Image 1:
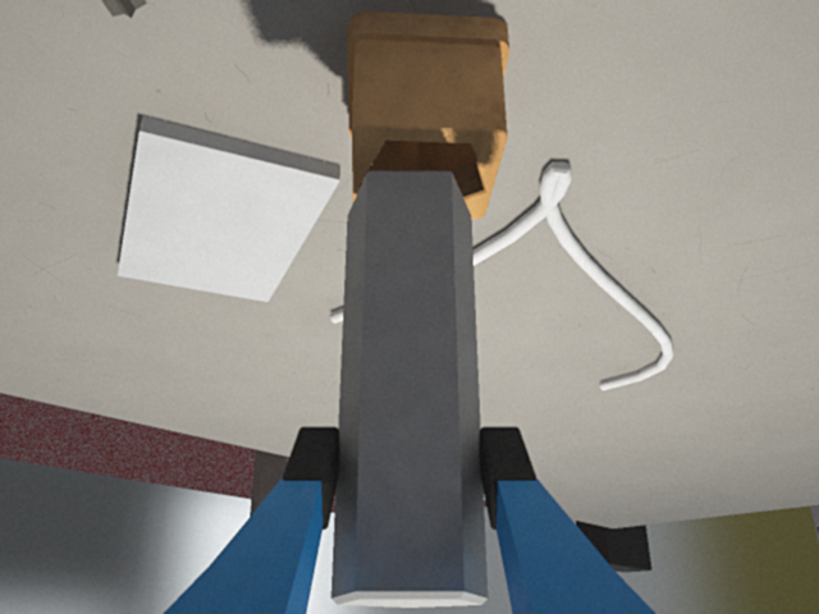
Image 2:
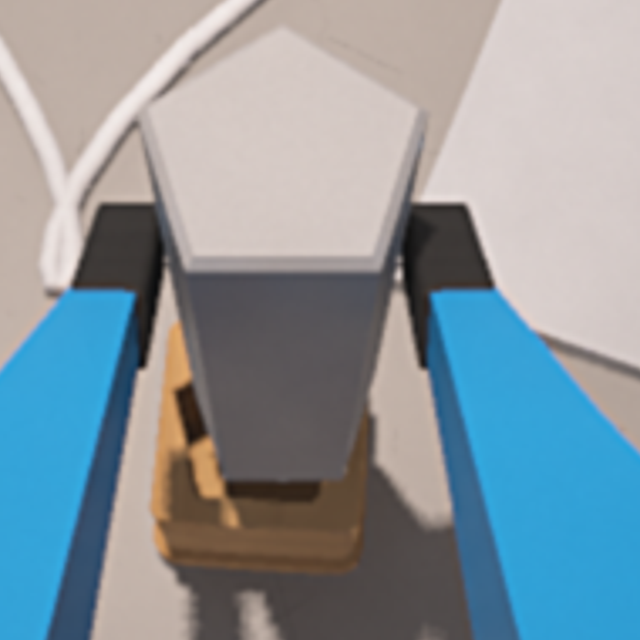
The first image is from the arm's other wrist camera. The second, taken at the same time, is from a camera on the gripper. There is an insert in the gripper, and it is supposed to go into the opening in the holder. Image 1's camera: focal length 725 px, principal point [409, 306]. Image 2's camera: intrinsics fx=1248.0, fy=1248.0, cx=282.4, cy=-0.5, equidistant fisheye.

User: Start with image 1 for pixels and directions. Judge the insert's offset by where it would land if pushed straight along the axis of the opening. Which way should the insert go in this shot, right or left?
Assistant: It should go right.
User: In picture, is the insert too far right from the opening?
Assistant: No
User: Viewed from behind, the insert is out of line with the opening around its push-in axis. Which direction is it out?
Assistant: Counterclockwise
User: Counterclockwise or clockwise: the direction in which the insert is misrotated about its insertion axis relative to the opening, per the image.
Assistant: counterclockwise
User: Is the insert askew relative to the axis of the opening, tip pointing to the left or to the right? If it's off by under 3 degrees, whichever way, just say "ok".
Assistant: ok
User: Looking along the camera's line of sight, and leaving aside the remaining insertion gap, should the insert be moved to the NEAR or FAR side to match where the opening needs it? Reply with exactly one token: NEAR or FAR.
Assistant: NEAR
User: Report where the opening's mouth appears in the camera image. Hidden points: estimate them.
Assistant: [424, 177]
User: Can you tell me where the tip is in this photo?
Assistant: [409, 200]
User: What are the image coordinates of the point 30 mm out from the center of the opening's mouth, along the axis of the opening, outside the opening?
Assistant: [425, 282]
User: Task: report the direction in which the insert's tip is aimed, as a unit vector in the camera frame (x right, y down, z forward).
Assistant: [0.00, -0.90, 0.43]
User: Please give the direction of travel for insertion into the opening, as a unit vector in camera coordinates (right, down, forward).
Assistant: [0.00, -0.90, 0.43]
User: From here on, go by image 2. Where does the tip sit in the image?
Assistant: [282, 407]
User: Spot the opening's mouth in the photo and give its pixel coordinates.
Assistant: [261, 424]
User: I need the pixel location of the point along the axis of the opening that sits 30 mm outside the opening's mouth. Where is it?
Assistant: [258, 371]
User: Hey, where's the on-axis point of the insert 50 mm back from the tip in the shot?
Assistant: [282, 302]
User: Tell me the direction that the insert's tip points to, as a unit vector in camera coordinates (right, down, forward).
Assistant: [0.00, 0.58, 0.81]
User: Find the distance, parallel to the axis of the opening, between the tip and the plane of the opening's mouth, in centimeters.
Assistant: 0.59 cm
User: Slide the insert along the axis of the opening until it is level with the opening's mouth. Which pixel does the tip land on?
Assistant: [282, 416]
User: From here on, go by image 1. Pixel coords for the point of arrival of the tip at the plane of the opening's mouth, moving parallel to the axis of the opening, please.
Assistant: [409, 181]
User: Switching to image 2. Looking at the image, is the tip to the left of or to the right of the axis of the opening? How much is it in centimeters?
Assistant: right, 0.38 cm
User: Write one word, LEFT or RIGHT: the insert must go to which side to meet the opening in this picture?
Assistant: LEFT
